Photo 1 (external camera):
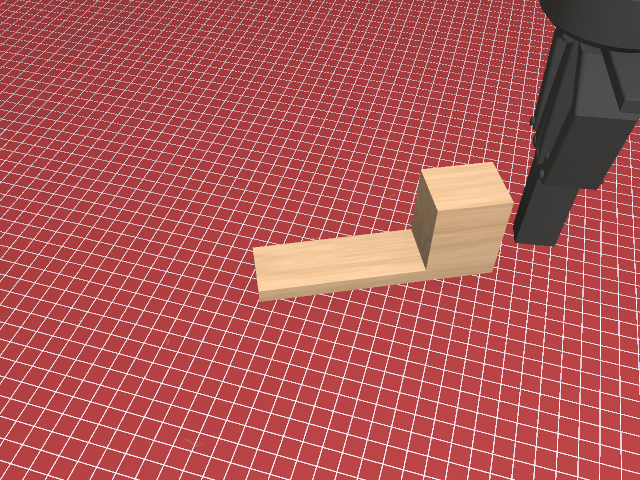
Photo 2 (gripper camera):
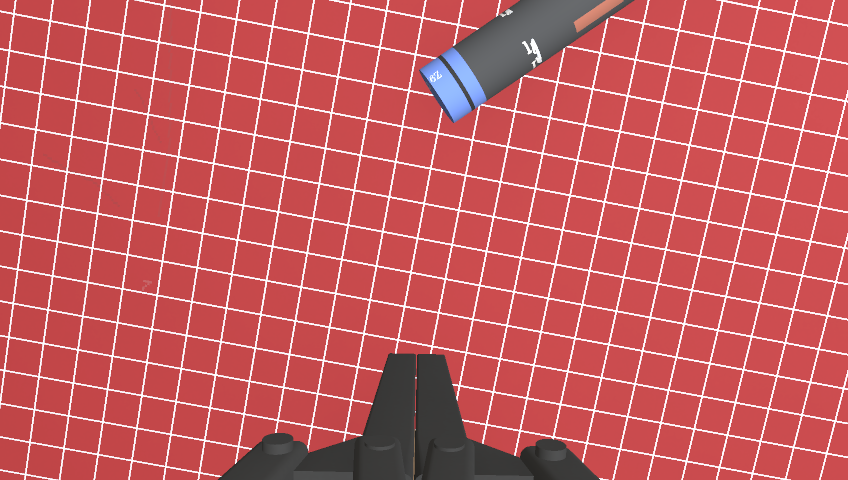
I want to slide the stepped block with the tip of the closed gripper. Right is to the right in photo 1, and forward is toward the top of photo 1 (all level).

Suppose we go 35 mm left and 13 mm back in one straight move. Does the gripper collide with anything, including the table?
Yes
